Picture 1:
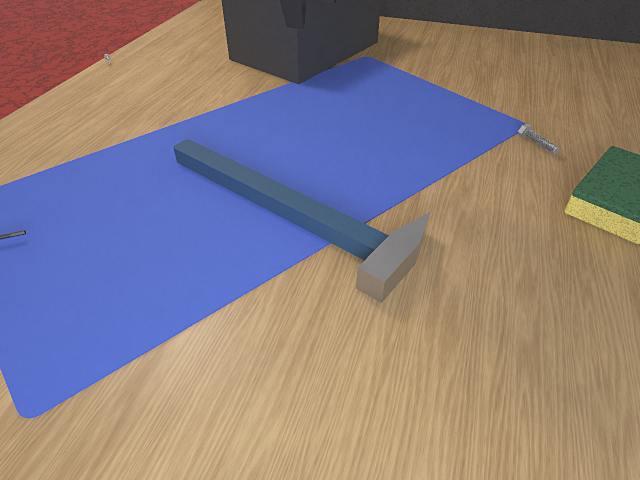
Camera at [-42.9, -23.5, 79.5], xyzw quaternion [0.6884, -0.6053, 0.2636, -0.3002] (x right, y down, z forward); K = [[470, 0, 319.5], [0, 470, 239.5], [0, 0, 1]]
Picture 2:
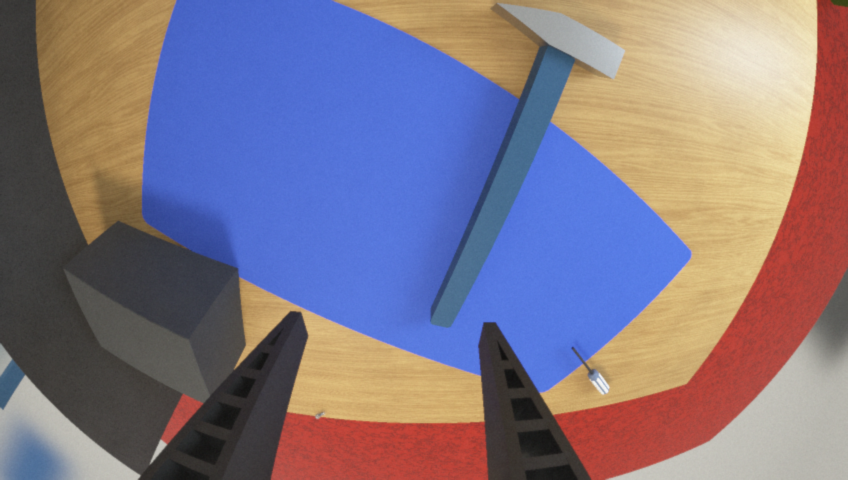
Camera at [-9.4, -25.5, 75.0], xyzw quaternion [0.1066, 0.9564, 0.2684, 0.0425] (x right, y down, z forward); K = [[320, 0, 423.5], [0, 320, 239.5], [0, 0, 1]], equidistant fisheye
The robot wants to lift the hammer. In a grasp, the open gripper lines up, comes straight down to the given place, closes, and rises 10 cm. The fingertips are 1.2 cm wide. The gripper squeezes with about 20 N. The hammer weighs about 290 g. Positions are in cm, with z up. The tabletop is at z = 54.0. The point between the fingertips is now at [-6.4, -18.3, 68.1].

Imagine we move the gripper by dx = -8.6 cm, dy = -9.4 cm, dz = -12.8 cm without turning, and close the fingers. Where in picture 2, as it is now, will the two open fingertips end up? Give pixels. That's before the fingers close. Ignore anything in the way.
[468, 8] and [562, 23]

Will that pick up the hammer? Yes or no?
No
